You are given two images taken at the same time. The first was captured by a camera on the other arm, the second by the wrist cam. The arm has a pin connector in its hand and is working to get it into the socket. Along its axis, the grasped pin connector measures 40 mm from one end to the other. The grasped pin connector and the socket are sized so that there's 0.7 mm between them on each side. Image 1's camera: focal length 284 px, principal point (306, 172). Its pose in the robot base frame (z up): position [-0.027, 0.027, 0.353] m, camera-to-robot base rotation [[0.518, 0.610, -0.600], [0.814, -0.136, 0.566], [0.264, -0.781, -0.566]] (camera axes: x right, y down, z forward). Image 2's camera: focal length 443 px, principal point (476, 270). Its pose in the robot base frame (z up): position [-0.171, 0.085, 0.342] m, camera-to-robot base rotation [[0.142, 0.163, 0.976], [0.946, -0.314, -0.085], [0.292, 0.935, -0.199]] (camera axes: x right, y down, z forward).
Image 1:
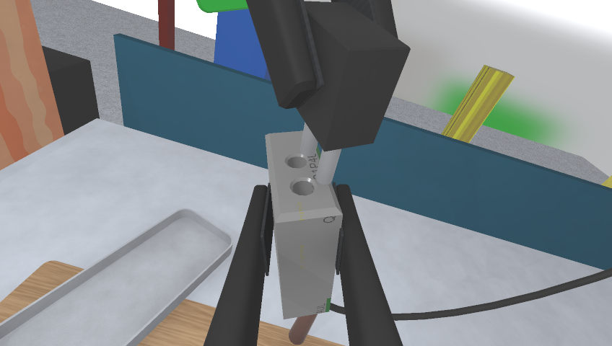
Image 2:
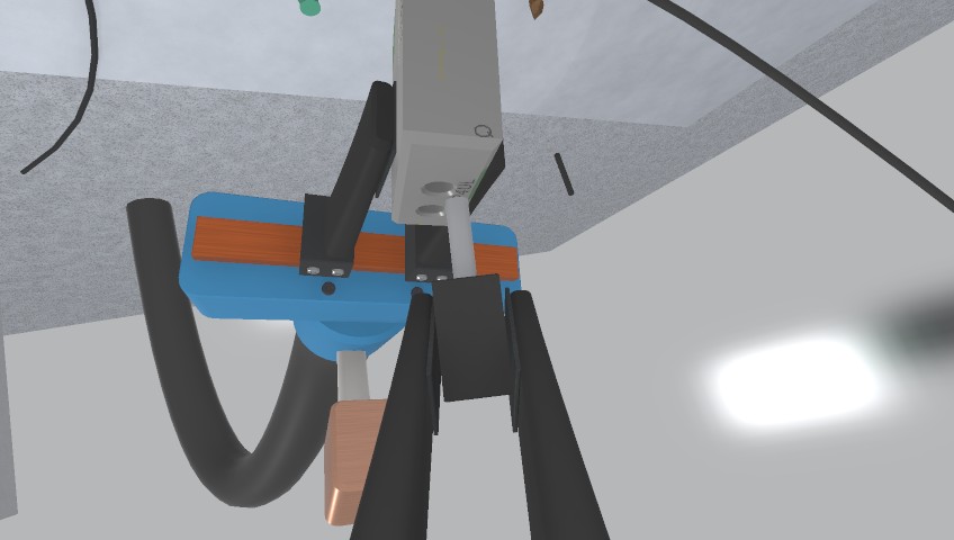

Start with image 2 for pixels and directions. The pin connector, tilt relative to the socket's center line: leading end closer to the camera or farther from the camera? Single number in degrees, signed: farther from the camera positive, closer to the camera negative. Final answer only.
-8

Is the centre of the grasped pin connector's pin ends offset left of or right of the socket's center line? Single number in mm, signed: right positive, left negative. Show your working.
Leading end at (457, 207), socket at (435, 201)
Gap along the axis ≈ 1.7 mm
Pushed straight in, it lands at (457, 200)
Its miss has a component of 21.9 px right
Scale that way ≈ 4.48 px/mm
Offset = 21.9 / 4.48 = 4.9 mm
Final answer: +4.9

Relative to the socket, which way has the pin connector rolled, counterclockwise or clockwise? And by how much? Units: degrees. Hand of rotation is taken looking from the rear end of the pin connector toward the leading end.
13° counterclockwise
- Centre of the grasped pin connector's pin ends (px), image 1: (315, 164)
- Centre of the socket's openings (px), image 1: (300, 172)
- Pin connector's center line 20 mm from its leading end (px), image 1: (328, 106)
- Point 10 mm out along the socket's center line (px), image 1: (300, 144)
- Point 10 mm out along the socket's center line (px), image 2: (435, 243)
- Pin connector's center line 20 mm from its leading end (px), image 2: (467, 296)
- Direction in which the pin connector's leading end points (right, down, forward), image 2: [-0.12, -0.99, 0.11]
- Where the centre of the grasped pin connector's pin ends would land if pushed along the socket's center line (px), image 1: (315, 168)

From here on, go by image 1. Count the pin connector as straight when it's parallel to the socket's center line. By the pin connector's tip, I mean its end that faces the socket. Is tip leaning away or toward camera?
away

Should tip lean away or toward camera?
toward
